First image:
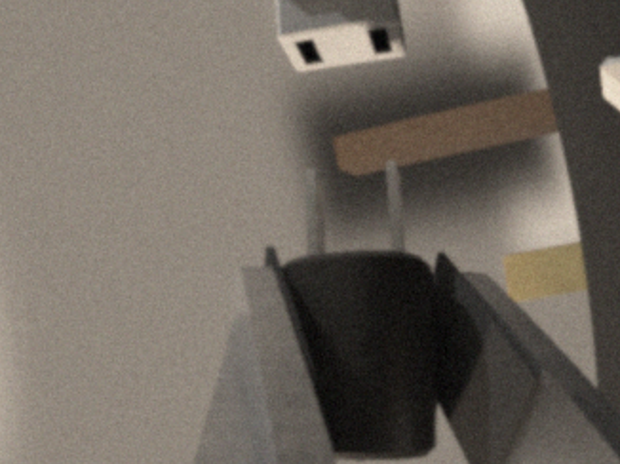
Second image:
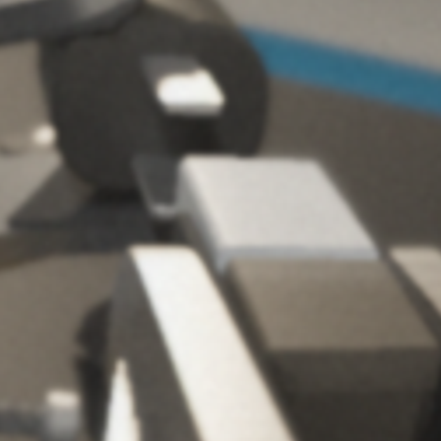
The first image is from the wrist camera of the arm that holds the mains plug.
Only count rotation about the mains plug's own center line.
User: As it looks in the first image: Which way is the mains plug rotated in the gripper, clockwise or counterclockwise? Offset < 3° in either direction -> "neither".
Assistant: counterclockwise
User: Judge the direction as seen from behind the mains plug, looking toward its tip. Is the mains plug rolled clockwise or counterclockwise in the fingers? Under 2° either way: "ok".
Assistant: counterclockwise
